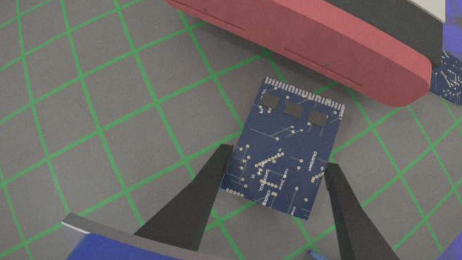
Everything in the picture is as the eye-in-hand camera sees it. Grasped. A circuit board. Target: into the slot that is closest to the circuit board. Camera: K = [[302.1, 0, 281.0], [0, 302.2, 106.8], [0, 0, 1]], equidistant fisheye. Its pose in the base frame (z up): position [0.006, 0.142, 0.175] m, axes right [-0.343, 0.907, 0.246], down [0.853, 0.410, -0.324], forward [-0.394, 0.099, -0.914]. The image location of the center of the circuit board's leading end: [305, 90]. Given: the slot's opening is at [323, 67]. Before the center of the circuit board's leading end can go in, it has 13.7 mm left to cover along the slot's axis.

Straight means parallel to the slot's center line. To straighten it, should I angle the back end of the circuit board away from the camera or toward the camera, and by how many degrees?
Toward the camera, 6 degrees
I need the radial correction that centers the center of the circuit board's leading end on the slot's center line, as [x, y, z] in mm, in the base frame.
[0.0, 4.1, 9.0]
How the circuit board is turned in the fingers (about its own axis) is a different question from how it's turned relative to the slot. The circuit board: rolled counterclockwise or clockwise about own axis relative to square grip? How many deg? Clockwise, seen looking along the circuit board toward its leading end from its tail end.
counterclockwise, 1 degree
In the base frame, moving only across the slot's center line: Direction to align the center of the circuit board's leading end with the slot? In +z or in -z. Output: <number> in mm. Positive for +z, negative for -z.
9.0
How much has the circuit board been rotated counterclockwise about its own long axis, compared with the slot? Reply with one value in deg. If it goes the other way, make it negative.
9
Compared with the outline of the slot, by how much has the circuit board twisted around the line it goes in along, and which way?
Anticlockwise, 9°.
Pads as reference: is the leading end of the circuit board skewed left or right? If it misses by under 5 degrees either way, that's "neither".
right
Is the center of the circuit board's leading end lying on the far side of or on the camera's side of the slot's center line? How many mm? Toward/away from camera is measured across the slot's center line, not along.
far side, 8.1 mm
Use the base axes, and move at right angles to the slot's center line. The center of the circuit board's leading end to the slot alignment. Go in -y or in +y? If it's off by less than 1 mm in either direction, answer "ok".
+y
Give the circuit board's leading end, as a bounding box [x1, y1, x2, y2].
[265, 75, 344, 105]
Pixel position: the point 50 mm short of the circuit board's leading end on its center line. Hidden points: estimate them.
[274, 174]
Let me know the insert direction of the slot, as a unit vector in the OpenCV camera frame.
[0.34, -0.85, 0.39]
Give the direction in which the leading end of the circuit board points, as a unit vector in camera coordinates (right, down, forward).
[0.34, -0.89, 0.29]
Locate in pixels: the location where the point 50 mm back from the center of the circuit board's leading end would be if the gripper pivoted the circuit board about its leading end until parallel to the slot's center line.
[274, 172]
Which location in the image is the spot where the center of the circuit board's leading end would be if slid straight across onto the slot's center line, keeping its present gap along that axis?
[317, 87]
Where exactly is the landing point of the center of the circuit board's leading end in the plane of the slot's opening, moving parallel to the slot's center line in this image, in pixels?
[312, 71]
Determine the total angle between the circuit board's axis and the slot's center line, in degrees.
6 degrees
